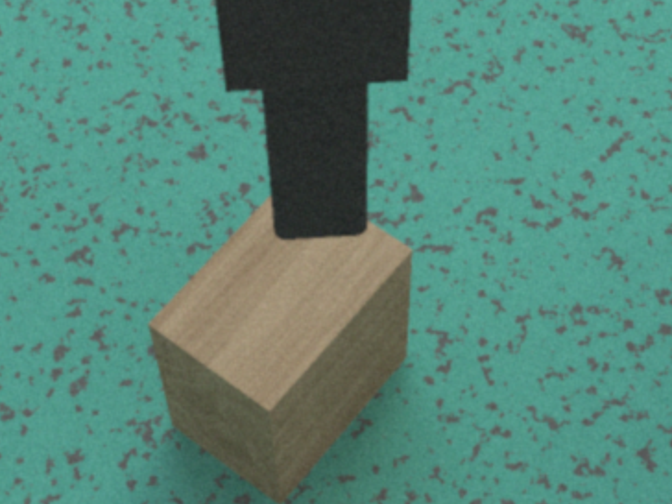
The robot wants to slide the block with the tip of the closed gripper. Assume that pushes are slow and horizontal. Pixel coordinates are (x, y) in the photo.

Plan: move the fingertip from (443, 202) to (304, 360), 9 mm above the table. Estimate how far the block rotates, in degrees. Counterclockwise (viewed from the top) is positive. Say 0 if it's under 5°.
0
